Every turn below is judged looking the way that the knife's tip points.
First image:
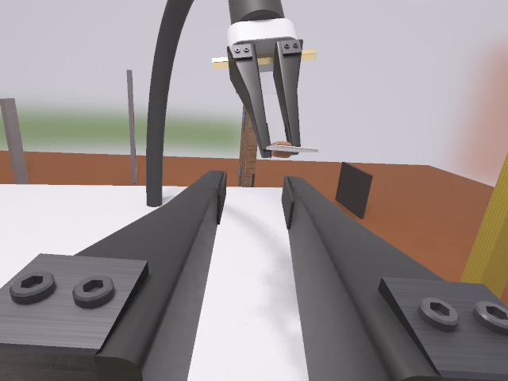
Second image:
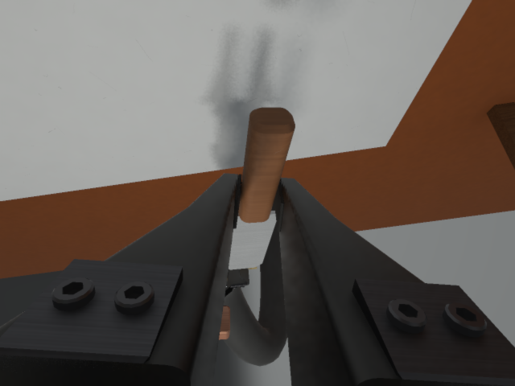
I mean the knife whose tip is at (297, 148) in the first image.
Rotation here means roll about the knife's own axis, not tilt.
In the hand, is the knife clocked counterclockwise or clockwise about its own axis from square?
Counterclockwise
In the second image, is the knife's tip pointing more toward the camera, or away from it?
Away
